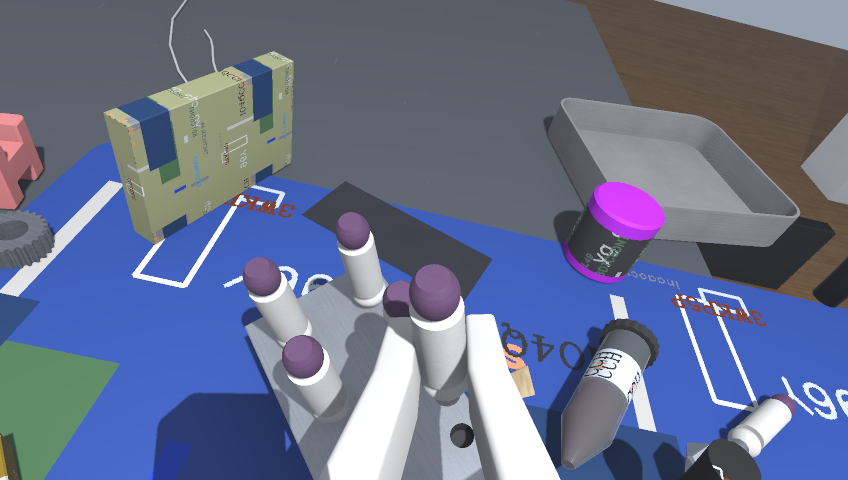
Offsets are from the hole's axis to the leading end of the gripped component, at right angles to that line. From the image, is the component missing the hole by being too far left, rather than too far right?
Yes
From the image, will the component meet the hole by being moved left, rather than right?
No
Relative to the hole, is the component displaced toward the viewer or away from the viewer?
Away from the viewer
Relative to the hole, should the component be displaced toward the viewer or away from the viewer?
Toward the viewer
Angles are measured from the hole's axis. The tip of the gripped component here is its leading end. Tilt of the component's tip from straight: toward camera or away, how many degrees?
Toward, 5.9°
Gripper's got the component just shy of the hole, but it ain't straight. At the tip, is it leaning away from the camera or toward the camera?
Toward
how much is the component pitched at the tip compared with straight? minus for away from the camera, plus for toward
+5.9°
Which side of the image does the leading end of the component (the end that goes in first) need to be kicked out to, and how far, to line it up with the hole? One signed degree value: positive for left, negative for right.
2.1°
